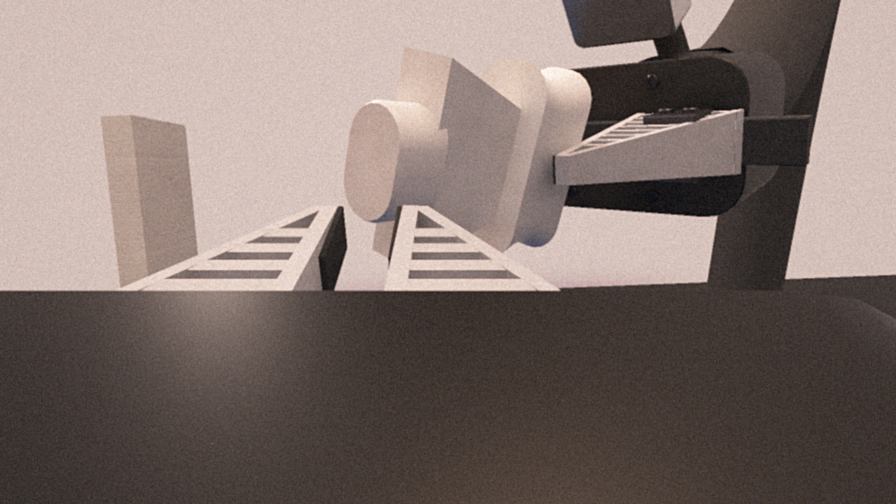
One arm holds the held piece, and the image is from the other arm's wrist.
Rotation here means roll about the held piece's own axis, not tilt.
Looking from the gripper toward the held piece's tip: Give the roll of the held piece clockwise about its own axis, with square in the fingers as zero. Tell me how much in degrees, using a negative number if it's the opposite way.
-14
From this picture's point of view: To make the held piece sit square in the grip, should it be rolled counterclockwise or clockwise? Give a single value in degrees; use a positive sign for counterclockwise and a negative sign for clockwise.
14
